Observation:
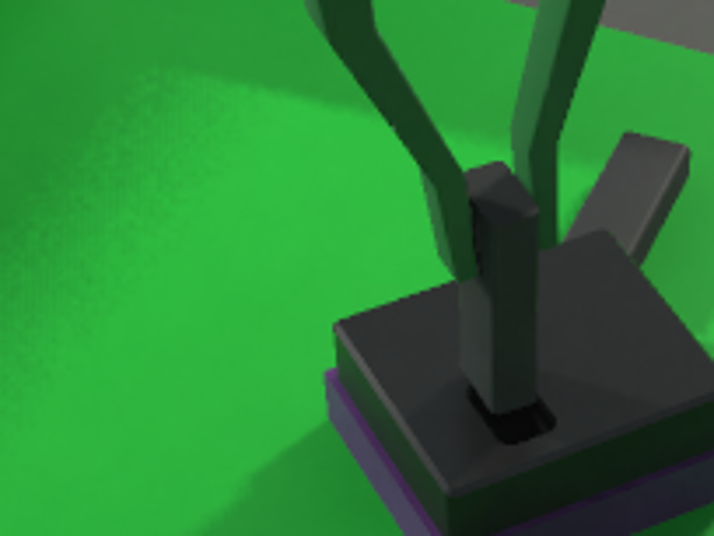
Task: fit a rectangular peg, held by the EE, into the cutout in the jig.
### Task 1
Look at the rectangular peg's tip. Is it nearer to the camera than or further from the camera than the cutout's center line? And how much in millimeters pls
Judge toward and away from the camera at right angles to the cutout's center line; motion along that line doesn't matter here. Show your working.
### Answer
Bottom at (498, 381), cutout at (511, 407)
Gap along the axis ≈ 2.7 mm
Pushed straight in, it lands at (498, 389)
Its miss has a component of 18.2 px further from the camera
Scale that way ≈ 2.98 px/mm
Offset = 18.2 / 2.98 = 6.1 mm
Final answer: Further, 6.1 mm
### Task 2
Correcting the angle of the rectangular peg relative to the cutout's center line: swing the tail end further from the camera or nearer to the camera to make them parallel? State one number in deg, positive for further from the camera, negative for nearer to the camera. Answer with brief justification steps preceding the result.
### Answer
Bottom at (498, 381)
50 mm back along its center line: (497, 220)
If it were straight, that would be at (492, 219)
The difference has a component of 1.6 px nearer to the camera
At about 2.96 px/mm, that's 1.6 / 2.96 = 0.5 mm
Its tail end leans asin(0.5 / 50) = 1° that way, so its bottom points further from the camera
Final answer: 1
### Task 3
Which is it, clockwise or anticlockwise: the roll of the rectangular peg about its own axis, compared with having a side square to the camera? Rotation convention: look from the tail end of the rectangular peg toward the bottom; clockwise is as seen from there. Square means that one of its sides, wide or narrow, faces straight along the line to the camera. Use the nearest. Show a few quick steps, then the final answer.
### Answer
Across its bottom, its midline runs from (475, 389) to (521, 373)
Square to the camera, that would run from (472, 381) to (524, 381)
So it's rolled about 25° anticlockwise
Final answer: Anticlockwise
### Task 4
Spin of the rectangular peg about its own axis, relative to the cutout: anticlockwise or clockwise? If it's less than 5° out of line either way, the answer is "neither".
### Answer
neither
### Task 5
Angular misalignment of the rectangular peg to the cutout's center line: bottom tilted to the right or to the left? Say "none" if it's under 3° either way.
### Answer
none
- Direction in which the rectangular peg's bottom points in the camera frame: [-0.05, 0.66, 0.75]
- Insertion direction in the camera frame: [-0.02, 0.67, 0.74]
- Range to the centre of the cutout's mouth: 61.0 cm
